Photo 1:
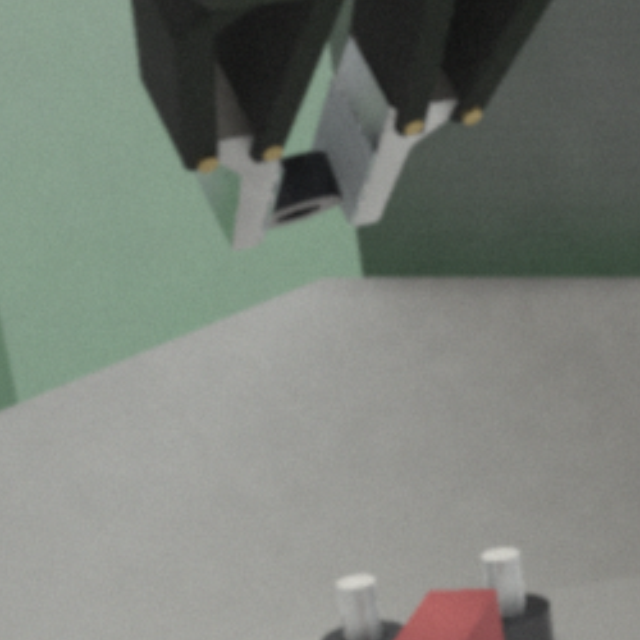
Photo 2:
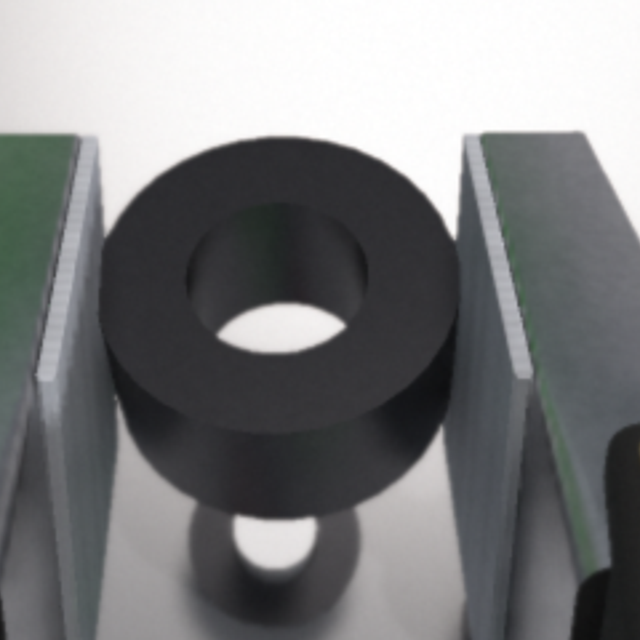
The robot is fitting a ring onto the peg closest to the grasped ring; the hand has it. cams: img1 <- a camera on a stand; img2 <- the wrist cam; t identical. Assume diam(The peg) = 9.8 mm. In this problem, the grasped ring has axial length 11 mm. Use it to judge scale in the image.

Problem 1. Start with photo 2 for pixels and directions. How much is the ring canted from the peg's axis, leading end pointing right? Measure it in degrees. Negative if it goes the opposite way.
3
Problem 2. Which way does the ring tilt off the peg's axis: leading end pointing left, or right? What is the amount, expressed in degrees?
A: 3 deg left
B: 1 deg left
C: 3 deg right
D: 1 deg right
C
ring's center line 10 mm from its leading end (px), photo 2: (277, 288)
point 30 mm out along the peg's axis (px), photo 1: (337, 468)
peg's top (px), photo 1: (355, 581)
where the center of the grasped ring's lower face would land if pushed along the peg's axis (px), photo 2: (278, 518)
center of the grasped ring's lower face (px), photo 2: (284, 374)
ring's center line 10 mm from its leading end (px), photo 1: (284, 173)
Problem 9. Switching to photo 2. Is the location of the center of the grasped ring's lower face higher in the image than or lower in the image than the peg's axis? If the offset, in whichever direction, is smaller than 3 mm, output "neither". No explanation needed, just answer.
neither
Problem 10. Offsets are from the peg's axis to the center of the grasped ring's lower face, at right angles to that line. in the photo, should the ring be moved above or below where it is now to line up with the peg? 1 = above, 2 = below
2
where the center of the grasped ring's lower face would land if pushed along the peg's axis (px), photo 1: (355, 580)
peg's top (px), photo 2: (274, 527)
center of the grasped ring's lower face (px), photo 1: (298, 213)
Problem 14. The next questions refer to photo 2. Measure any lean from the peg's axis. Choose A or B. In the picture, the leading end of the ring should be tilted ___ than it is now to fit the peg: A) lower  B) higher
B
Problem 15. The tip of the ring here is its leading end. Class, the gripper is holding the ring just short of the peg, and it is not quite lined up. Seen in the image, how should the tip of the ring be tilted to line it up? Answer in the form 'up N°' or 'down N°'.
up 21°
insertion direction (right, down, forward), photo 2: [0.00, 0.19, 0.98]
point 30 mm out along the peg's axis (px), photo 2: (275, 499)
